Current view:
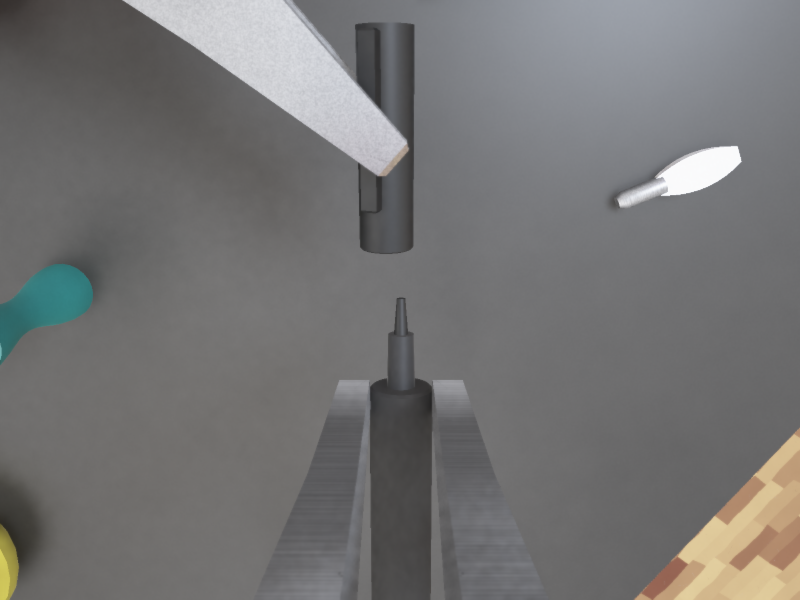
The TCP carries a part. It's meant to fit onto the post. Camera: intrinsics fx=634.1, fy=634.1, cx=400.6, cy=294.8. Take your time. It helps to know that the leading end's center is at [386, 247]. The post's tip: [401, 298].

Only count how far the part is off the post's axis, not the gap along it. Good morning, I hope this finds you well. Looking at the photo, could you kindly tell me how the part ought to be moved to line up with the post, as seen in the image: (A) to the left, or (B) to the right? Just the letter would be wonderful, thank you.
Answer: B
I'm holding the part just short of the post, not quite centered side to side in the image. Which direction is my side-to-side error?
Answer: Leftward.
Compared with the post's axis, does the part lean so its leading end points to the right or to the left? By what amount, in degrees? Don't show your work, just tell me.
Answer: 0.1° right
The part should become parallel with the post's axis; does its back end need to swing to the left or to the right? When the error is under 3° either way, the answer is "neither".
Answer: neither
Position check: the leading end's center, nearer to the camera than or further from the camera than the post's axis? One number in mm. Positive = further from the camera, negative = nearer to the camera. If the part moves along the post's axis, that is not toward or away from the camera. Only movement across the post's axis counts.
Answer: +1
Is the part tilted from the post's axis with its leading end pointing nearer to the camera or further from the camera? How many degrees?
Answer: 8.2° further
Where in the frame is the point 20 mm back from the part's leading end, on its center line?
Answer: [385, 152]
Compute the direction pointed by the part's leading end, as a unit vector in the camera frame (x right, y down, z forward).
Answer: [0.00, 0.95, 0.32]
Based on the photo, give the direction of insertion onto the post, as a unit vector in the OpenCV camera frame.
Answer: [0.00, 0.98, 0.18]
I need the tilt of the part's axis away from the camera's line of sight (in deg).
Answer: 75.9
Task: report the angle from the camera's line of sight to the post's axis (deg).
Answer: 79.5
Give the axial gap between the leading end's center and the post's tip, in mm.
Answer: 11
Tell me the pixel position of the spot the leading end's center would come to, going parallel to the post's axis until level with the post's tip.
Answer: [386, 297]
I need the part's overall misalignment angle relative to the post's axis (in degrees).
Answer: 8.2
